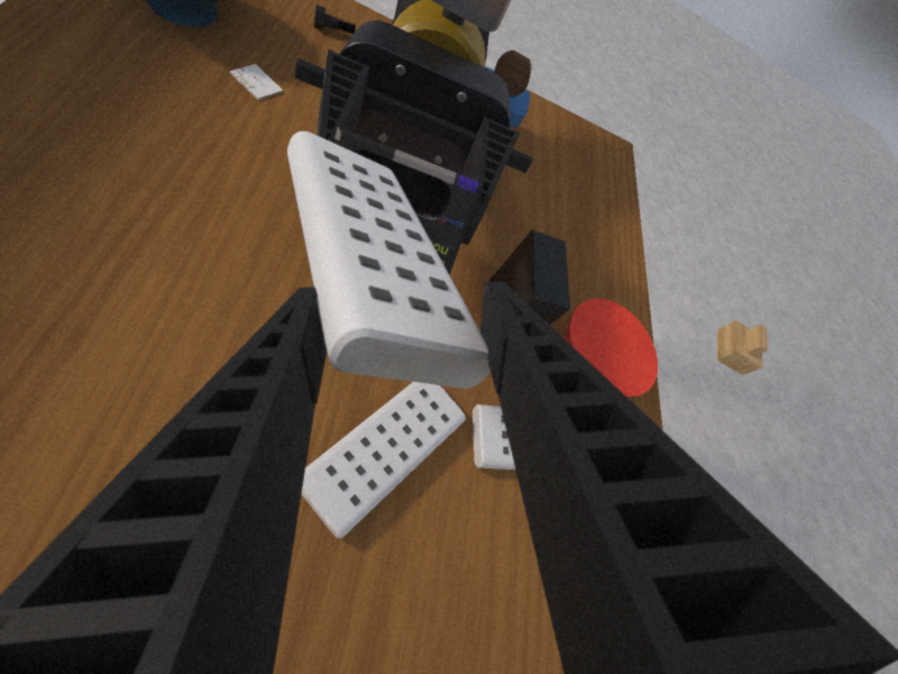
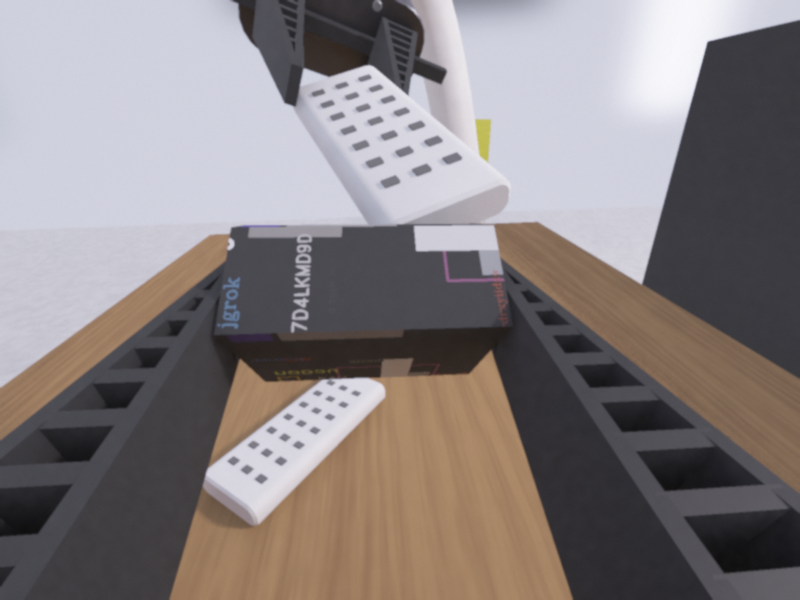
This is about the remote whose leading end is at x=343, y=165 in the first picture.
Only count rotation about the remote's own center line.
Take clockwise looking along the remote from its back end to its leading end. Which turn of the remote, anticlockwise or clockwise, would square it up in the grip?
Anticlockwise

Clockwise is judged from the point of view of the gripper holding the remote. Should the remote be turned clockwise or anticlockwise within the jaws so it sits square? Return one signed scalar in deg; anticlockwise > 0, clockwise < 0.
30

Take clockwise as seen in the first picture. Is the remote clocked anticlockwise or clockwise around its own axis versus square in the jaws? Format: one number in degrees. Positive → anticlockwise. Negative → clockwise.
-30
